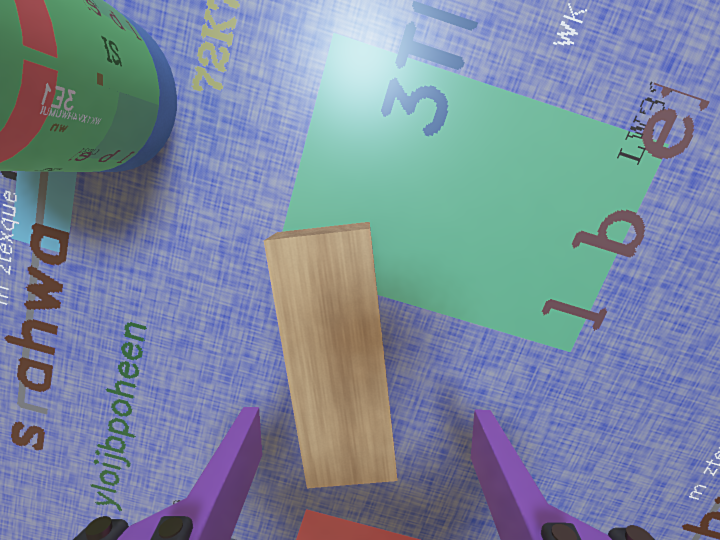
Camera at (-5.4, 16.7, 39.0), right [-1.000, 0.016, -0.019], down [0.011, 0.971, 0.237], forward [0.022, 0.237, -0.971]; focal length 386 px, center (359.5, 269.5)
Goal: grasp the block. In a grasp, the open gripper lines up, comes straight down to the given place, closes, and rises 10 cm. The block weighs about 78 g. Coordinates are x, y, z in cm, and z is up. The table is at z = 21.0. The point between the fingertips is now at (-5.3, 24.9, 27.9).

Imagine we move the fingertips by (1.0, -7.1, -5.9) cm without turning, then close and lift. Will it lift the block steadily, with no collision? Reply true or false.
false

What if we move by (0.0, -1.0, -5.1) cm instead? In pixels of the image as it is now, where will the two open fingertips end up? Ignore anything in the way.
(289, 340) and (443, 341)

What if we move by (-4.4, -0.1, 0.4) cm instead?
(395, 438) and (617, 441)

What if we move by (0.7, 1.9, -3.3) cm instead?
(269, 420) and (433, 422)

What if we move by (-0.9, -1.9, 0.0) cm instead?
(284, 380) and (504, 383)
